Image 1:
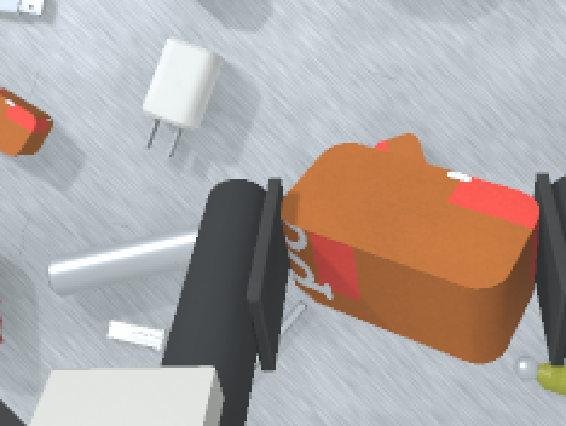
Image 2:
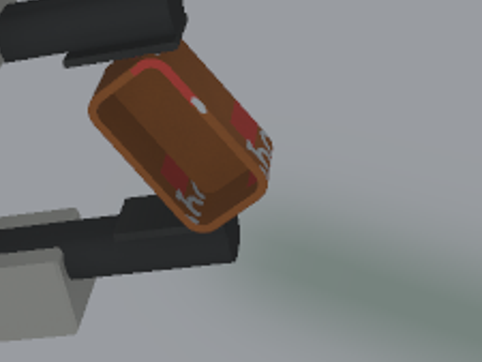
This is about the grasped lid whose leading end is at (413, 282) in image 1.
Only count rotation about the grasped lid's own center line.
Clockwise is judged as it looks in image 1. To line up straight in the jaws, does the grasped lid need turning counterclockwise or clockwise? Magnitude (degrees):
28 degrees counterclockwise

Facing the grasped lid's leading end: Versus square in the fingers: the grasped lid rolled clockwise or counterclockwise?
Counterclockwise

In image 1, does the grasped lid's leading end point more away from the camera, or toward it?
Away

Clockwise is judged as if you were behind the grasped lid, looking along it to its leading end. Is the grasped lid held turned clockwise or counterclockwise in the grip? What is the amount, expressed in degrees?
28 degrees clockwise
